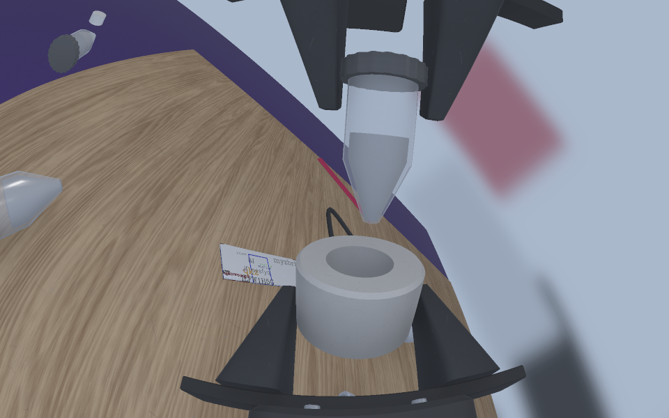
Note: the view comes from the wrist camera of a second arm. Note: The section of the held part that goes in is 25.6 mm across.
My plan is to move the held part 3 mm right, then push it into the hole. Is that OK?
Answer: Not yet. That move goes the wrong way. Move the held part 3 mm left. Then push it straight in.
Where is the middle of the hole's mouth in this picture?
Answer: [360, 260]
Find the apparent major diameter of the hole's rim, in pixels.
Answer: 68 px
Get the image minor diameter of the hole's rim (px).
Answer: 31 px
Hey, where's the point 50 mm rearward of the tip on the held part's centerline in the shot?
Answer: [382, 89]
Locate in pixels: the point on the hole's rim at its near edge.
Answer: [357, 277]
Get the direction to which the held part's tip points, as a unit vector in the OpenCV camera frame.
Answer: [-0.07, 0.96, 0.28]
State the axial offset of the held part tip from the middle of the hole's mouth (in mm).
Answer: 18 mm
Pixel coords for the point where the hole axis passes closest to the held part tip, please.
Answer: [364, 219]
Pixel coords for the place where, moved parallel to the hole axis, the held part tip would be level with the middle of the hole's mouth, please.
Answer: [366, 261]
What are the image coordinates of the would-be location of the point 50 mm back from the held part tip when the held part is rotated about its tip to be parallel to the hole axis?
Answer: [382, 89]
